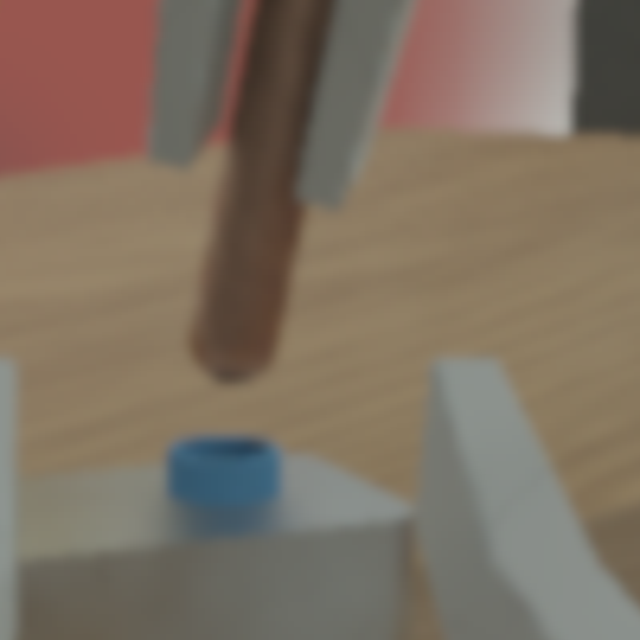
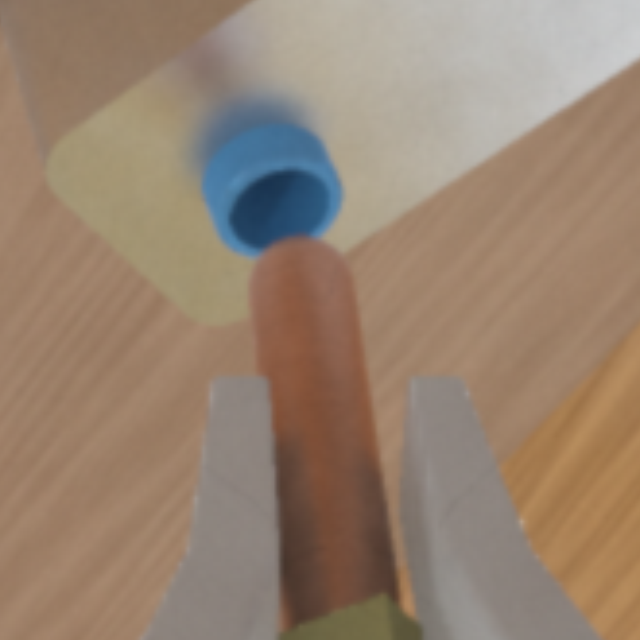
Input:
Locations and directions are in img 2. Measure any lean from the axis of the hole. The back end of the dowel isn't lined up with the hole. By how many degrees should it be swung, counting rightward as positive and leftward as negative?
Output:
+11°
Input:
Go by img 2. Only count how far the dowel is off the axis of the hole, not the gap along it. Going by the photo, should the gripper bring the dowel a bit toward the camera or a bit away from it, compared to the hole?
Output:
A bit away from the camera, 2 mm.
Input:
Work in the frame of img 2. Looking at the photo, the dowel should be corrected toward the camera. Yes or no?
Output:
No
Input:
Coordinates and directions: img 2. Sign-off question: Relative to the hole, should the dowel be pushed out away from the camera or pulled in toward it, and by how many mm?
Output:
Out away from the camera, 2 mm
